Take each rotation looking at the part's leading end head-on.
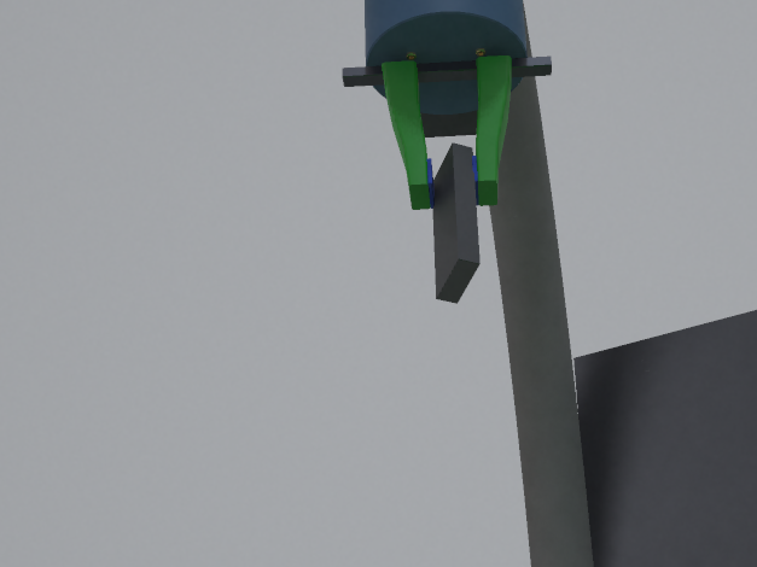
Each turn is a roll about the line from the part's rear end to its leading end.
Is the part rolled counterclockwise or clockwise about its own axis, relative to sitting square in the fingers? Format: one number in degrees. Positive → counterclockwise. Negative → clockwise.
-23.4
